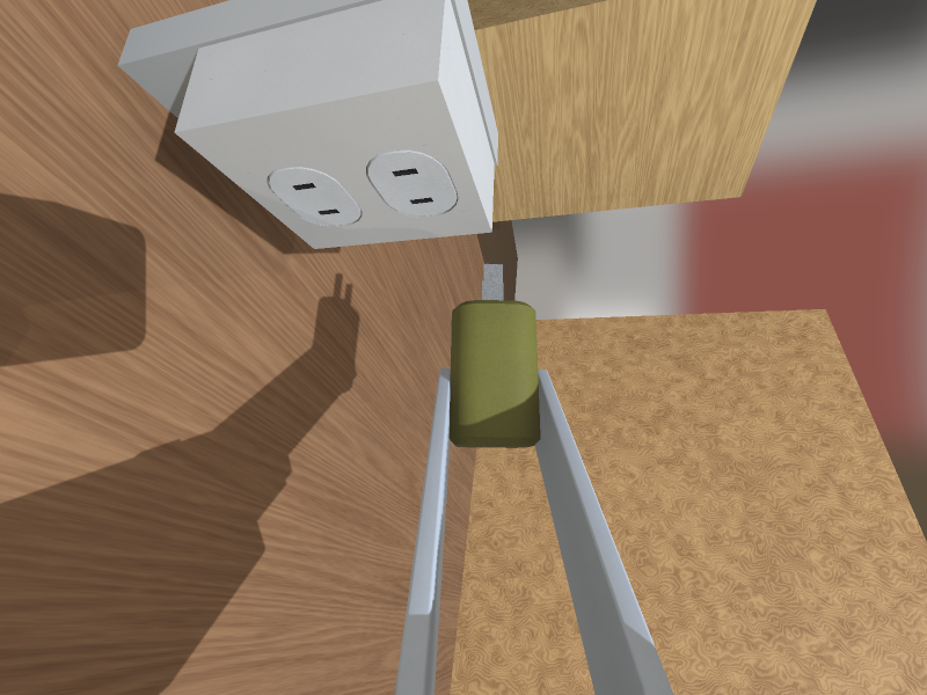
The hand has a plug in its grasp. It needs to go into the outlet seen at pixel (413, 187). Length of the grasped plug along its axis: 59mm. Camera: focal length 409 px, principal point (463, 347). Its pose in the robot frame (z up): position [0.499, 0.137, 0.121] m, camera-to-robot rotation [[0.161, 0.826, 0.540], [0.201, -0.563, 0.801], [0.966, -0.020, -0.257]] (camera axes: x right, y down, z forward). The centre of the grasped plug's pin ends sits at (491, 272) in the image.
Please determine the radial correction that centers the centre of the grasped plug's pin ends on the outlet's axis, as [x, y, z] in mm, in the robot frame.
[-27.1, -22.8, -16.1]
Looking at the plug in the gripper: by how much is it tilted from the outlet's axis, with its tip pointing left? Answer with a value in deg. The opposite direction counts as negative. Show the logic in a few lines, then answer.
Tip at (491, 272)
50 mm back along its center line: (492, 418)
If it were straight, that would be at (486, 418)
The difference has a component of 6.0 px right
At about 3.17 px/mm, that's 6.0 / 3.17 = 1.9 mm
Its tail end leans asin(1.9 / 50) = 2° that way, so its tip points left
Final answer: 2
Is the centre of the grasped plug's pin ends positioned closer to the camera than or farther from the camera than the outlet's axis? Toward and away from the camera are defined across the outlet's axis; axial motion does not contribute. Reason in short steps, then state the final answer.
Tip at (491, 272), outlet at (413, 187)
Gap along the axis ≈ 10.7 mm
Pushed straight in, it lands at (492, 245)
Its miss has a component of 51.3 px farther from the camera
Scale that way ≈ 1.77 px/mm
Offset = 51.3 / 1.77 = 29.0 mm
Final answer: Farther
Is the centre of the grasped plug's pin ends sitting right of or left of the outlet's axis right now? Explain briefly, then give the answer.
Tip at (491, 272), outlet at (413, 187)
Gap along the axis ≈ 10.7 mm
Pushed straight in, it lands at (492, 245)
Its miss has a component of 81.5 px right
Scale that way ≈ 3.14 px/mm
Offset = 81.5 / 3.14 = 26.0 mm
Final answer: Right
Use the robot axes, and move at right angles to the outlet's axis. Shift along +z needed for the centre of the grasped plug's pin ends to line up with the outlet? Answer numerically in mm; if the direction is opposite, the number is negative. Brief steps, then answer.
Move right ≈ -26.0 mm, along [0.23, 0.19, 0.95]
Move farther from the camera ≈ -28.9 mm, along [0.73, 0.61, -0.30]
z: -26.0 × 0.95 + -28.9 × -0.3 = -16.0 mm
Final answer: -16.0
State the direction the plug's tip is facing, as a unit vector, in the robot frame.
[-0.65, 0.76, -0.04]
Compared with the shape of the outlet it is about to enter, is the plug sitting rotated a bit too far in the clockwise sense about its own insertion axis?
Yes
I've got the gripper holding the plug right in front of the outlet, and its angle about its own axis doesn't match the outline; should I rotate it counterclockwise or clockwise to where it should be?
Rotate it 15° counterclockwise.
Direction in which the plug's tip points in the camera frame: [0.01, -0.96, 0.27]
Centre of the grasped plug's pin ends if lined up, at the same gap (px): (410, 220)
